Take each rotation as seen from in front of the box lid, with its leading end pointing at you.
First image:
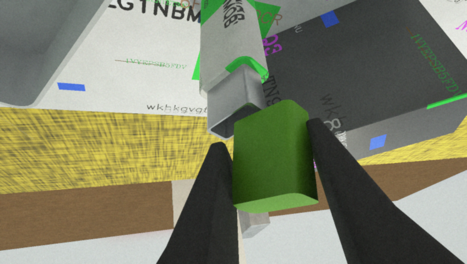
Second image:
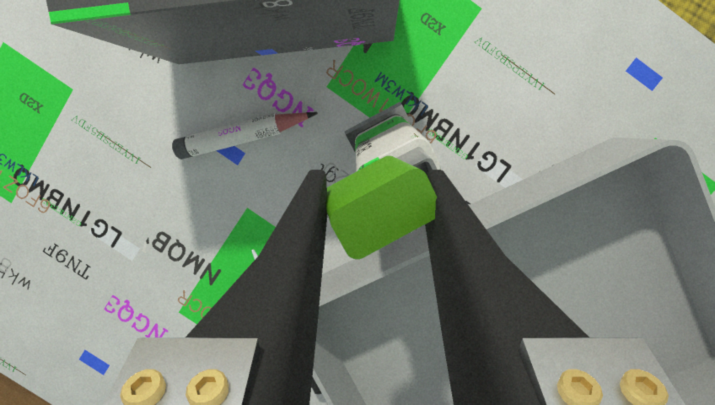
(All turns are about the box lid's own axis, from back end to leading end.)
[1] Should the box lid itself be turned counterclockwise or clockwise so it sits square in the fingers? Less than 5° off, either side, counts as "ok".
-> counterclockwise
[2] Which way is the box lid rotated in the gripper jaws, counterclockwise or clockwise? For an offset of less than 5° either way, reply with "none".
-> clockwise
